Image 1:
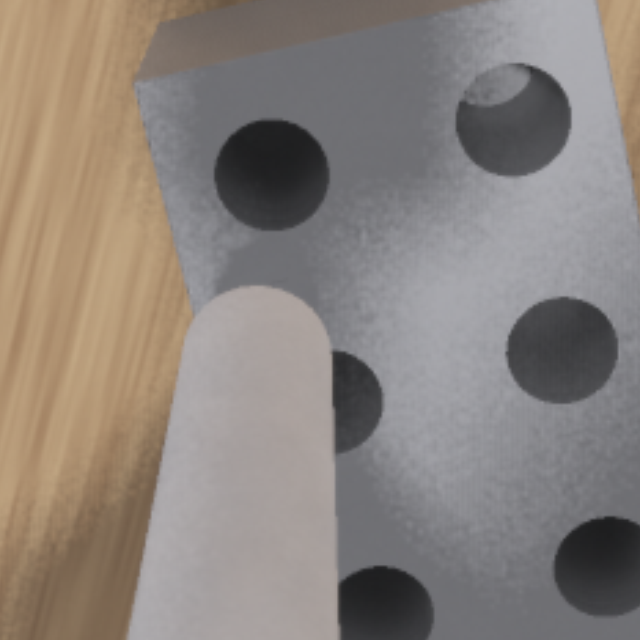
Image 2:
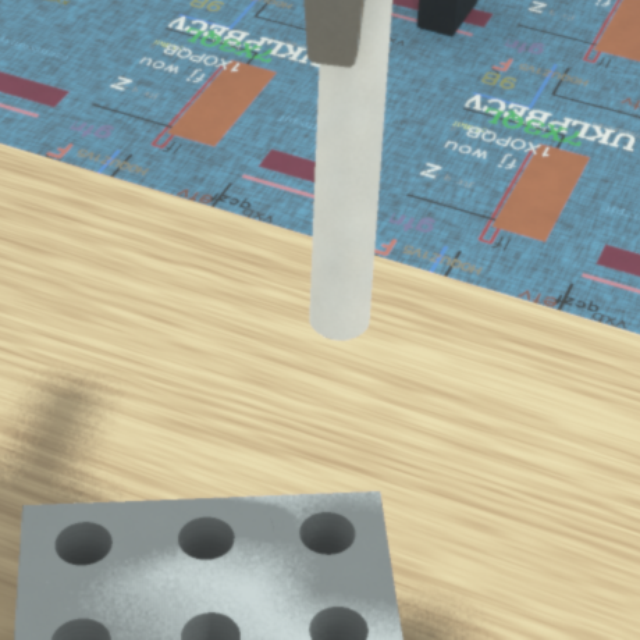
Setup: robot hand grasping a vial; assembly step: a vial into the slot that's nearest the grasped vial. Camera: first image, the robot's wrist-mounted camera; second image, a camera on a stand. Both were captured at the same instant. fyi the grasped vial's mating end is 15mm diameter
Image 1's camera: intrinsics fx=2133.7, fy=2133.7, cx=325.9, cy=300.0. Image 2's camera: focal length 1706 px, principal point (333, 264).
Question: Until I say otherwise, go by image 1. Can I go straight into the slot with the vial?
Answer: Yes. It's lined up and straight, so slide it straight in.
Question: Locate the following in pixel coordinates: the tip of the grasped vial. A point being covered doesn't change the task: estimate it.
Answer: (257, 354)
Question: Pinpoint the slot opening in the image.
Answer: (271, 175)
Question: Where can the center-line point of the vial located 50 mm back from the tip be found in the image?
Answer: (241, 552)
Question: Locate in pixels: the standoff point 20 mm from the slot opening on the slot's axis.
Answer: (268, 211)
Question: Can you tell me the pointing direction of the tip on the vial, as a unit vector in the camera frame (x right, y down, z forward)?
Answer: [-0.01, -0.29, 0.96]
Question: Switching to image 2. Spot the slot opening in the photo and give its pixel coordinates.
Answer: (327, 533)
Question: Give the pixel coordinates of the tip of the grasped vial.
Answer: (339, 322)
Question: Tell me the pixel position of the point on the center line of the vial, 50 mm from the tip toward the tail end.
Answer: (348, 160)
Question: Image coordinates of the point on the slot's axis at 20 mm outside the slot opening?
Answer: (330, 483)
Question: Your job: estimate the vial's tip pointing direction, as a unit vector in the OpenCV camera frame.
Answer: [-0.04, 0.77, 0.64]
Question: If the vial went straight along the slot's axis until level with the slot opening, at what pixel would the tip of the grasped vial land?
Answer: (327, 533)
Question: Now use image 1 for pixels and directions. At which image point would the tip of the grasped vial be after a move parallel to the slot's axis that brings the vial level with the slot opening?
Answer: (272, 175)
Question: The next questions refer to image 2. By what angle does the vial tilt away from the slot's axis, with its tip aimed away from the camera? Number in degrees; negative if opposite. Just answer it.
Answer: 0
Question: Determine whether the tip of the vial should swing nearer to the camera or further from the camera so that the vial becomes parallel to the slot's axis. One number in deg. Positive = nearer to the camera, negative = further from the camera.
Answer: 0
